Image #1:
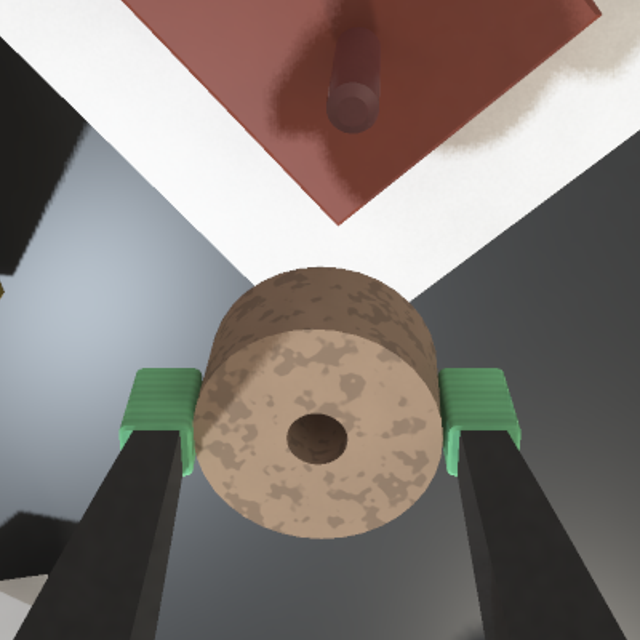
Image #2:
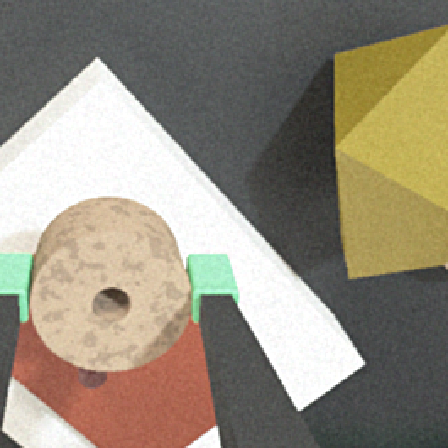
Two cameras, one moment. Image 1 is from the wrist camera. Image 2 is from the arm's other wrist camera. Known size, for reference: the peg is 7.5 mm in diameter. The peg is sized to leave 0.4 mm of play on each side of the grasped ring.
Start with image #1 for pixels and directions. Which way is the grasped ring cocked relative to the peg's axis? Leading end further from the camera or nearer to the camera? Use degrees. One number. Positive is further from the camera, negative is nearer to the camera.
1

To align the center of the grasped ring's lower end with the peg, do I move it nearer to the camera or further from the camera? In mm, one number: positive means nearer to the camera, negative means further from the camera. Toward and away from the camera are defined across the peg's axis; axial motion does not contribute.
38.2

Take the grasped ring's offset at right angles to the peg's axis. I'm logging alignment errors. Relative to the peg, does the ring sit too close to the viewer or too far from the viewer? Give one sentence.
It sits too far from the viewer.

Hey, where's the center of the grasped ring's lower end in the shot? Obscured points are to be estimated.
(323, 367)

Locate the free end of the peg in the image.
(352, 111)

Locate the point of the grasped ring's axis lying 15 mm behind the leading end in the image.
(318, 422)

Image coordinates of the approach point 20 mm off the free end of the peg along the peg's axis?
(347, 163)

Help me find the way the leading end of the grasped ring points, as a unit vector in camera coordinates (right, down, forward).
[0.05, -0.47, 0.88]

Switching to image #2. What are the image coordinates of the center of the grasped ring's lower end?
(107, 262)

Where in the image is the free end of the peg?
(92, 380)

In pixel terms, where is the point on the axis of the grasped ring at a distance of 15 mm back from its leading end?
(110, 294)

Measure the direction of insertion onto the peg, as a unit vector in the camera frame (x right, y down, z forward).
[-0.06, -0.40, 0.91]

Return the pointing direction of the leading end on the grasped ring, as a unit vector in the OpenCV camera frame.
[-0.05, -0.42, 0.91]

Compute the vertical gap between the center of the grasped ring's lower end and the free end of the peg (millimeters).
6.5 mm

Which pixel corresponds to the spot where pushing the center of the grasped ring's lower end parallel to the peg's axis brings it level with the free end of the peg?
(106, 250)

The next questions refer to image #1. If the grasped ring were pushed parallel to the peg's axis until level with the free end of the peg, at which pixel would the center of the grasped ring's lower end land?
(325, 346)

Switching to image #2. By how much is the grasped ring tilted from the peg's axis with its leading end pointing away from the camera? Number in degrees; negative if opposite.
-1
